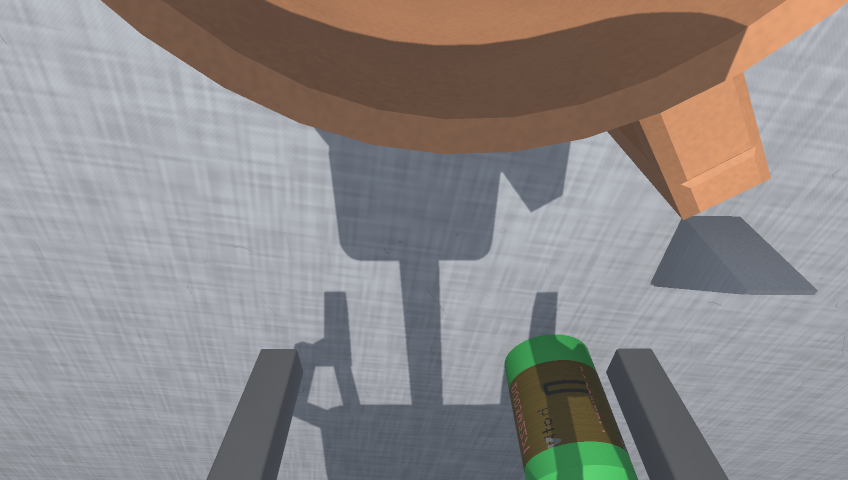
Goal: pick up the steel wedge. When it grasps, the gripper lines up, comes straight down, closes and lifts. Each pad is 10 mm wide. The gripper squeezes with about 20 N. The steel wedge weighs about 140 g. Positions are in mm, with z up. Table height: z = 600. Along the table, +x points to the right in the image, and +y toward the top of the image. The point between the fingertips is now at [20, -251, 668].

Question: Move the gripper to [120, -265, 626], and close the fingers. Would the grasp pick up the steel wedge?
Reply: Yes.

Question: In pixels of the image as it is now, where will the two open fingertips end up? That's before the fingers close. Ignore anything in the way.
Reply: [616, 283] and [836, 283]
